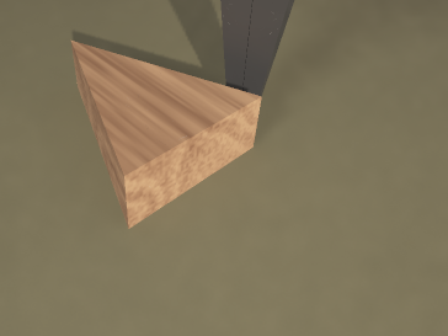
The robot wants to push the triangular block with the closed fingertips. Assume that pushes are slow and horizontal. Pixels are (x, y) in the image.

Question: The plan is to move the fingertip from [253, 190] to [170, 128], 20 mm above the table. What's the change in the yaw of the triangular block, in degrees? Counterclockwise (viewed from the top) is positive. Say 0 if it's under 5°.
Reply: 0
